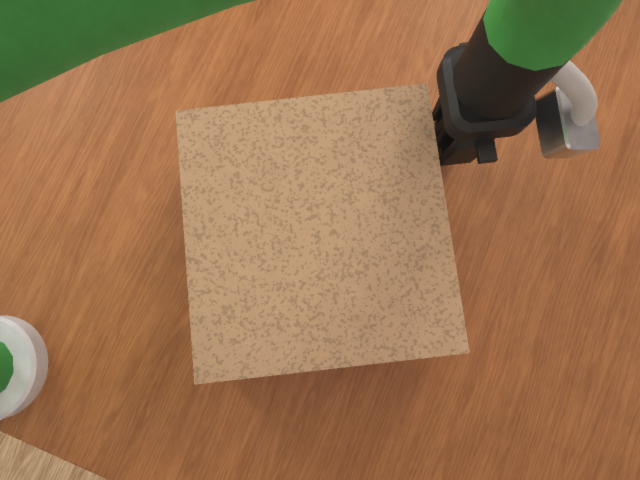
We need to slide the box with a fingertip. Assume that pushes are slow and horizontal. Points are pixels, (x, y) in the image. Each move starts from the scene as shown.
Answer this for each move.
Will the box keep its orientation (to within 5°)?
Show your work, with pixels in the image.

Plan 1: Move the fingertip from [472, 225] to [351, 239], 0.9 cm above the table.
Center of mass: [317, 236]
The line of the push goes through the center of mass.
That leaves almost no lever to turn it.
Answer: Yes

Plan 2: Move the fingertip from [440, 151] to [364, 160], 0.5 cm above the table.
Center of mass: [317, 236]
Looking along the push, its line passes 7.3 cm right of the center of mass.
Pushing on the right turns it counterclockwise.
Answer: No

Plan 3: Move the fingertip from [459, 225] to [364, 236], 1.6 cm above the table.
Center of mass: [317, 236]
The line of the push goes through the center of mass.
That leaves almost no lever to turn it.
Answer: Yes

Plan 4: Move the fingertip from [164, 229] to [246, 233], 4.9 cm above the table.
Center of mass: [317, 236]
The line of the push goes through the center of mass.
That leaves almost no lever to turn it.
Answer: Yes

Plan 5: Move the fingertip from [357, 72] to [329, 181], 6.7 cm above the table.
Center of mass: [317, 236]
The line of the push goes through the center of mass.
That leaves almost no lever to turn it.
Answer: Yes

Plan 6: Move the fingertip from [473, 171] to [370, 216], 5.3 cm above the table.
Center of mass: [317, 236]
Looking along the push, its line passes 0.3 cm left of the center of mass.
That leaves almost no lever to turn it.
Answer: Yes
